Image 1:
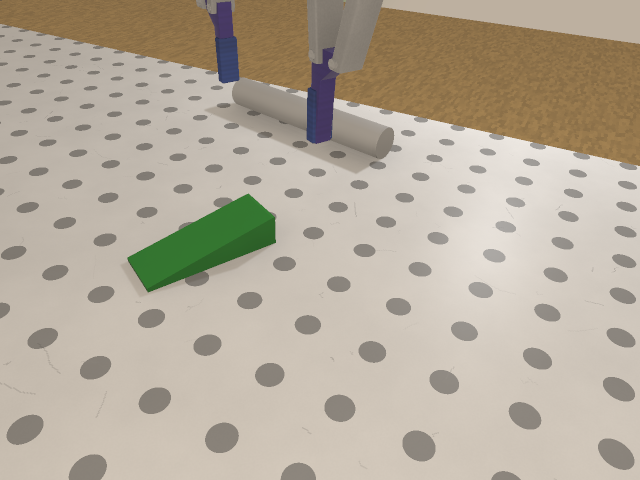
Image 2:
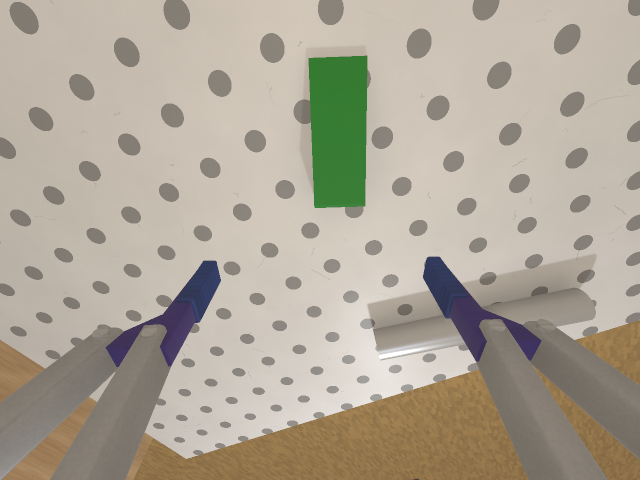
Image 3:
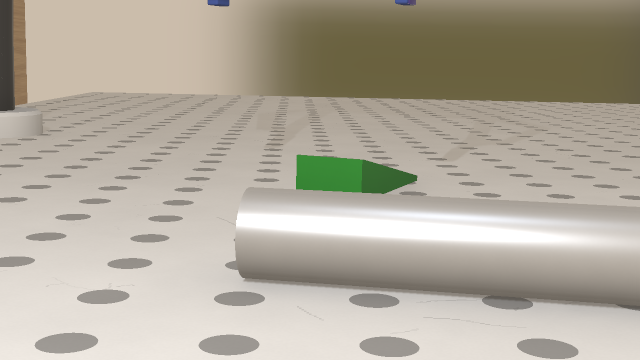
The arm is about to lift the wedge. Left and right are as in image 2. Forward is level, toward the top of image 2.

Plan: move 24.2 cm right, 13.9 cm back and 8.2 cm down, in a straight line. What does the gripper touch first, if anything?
The solid steel rod

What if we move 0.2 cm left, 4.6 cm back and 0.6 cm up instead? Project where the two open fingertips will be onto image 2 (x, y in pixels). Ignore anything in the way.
[227, 349] and [408, 346]
